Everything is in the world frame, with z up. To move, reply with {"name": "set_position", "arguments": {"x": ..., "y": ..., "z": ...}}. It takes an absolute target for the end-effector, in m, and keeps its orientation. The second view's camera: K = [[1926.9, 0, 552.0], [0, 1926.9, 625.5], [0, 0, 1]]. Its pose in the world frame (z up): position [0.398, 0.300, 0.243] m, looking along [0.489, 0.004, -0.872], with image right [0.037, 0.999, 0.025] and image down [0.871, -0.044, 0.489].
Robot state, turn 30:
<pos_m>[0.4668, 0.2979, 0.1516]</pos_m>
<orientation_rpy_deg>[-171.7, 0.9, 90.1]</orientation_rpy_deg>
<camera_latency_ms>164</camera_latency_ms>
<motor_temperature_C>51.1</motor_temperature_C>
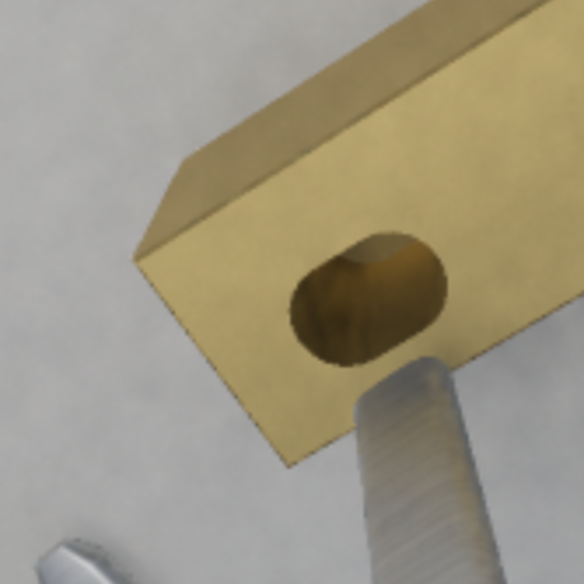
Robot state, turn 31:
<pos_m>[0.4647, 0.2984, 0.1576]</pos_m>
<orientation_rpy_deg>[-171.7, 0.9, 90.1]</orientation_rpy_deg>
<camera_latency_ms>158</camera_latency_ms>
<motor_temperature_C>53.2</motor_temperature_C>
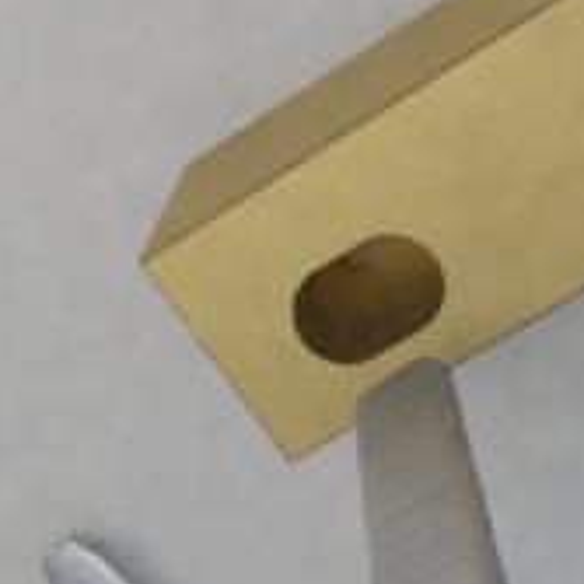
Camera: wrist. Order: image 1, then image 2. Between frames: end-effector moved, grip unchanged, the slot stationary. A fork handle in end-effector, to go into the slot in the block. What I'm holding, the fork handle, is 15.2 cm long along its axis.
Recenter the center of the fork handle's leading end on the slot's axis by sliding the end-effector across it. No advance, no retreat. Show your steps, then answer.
Now at [0.4647, 0.2984, 0.1576]
Move by [-0.0030, -0.0041, 0.0000]
x: 0.4647 - 0.0030 = 0.4617
y: 0.2984 - 0.0041 = 0.2943
z: 0.1576 + 0.0000 = 0.1576
Final answer: {"name": "set_position", "arguments": {"x": 0.4617, "y": 0.2943, "z": 0.1576}}

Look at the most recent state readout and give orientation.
[-171.7, 0.9, 90.1]
